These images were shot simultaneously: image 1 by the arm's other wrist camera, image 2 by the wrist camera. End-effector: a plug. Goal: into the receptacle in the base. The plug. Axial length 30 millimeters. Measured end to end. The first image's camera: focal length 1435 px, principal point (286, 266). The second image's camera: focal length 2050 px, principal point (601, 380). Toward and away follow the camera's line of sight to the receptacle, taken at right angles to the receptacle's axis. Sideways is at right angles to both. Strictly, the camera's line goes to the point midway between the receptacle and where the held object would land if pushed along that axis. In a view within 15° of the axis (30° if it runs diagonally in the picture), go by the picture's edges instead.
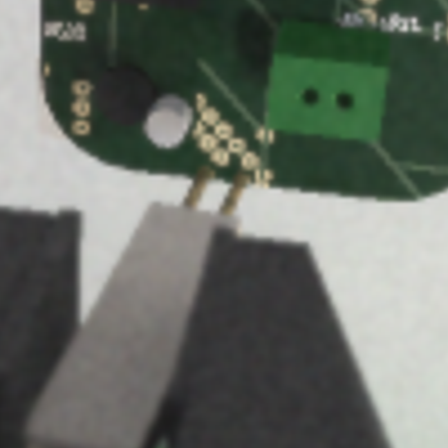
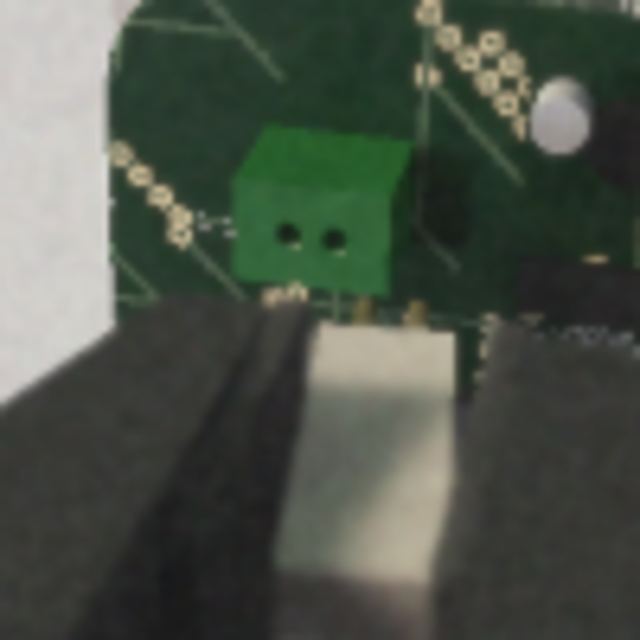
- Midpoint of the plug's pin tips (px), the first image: (223, 176)
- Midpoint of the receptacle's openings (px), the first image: (326, 98)
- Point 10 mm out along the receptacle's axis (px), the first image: (318, 154)
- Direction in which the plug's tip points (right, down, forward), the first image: [0.22, -0.56, 0.80]
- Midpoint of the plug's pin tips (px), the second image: (392, 308)
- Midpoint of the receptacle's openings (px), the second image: (311, 238)
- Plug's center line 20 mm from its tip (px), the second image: (372, 486)
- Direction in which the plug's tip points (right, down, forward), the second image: [-0.05, -0.39, 0.92]
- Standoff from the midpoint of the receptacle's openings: 11 mm
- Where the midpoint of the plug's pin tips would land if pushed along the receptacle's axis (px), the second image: (427, 217)
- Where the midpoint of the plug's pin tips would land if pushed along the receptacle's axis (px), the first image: (241, 114)

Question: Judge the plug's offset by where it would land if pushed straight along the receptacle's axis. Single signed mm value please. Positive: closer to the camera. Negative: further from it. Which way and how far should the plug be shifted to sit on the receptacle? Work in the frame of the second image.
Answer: -4

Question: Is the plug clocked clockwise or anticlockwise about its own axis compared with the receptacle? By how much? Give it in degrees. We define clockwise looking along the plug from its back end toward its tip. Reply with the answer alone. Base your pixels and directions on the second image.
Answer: 0°

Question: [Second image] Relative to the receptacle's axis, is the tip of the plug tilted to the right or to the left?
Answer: Left

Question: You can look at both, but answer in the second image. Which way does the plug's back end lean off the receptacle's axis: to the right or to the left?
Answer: Right

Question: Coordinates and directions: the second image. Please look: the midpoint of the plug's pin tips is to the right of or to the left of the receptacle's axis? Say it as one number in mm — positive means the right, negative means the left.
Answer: 5

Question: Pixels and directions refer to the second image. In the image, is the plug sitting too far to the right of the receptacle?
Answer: Yes

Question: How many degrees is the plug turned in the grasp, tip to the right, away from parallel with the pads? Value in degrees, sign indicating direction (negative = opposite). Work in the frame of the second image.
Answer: -7

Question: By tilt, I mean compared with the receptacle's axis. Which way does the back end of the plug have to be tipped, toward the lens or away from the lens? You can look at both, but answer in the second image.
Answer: Away from the lens

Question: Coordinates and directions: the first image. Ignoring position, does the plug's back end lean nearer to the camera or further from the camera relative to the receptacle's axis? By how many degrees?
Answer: 7° further

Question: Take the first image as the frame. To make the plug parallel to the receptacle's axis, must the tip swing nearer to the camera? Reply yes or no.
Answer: No
